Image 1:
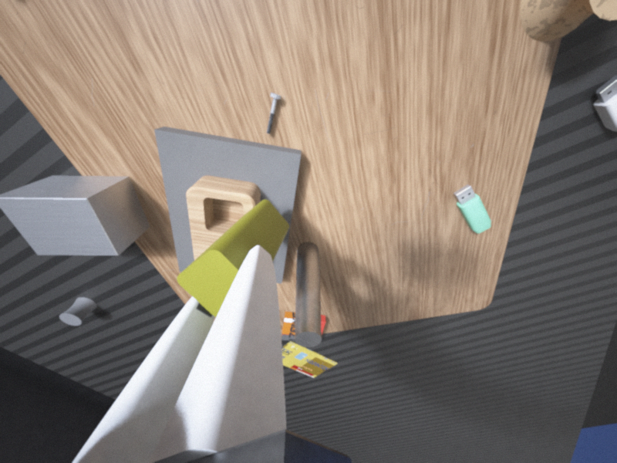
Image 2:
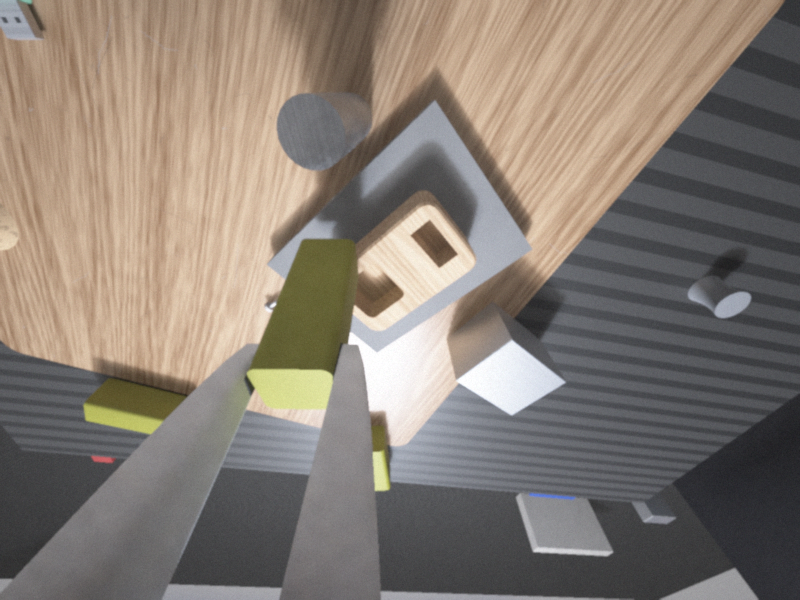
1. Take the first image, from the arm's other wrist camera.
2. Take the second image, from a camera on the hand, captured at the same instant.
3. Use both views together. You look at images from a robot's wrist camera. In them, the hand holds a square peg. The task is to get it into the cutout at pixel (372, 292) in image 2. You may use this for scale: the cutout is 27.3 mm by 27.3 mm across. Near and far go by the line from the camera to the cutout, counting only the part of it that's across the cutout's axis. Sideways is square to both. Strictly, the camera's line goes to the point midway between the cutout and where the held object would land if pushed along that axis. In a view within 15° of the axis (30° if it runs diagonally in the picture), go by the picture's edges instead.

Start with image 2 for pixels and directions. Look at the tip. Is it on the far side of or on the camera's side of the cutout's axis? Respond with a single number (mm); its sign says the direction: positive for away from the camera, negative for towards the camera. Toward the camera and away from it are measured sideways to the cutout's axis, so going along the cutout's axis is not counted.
-15
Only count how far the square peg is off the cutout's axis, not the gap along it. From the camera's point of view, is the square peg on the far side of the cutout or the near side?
The near side
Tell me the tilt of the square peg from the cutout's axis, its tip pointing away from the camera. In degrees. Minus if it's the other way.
-11
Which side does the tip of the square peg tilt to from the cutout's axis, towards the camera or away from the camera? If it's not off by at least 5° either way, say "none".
towards
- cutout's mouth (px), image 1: (223, 217)
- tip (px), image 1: (265, 223)
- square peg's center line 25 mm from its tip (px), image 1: (253, 238)
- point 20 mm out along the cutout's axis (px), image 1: (214, 232)
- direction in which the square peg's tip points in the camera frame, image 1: [0.11, -0.40, 0.91]
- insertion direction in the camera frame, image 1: [0.00, -0.54, 0.84]
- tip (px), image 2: (330, 261)
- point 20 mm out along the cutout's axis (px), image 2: (370, 313)
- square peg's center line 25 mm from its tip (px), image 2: (322, 294)
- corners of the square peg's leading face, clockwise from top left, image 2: (299, 238), (355, 239), (359, 281), (309, 280)
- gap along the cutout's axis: 3 mm
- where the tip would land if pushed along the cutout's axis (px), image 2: (331, 258)
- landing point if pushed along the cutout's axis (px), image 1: (265, 221)
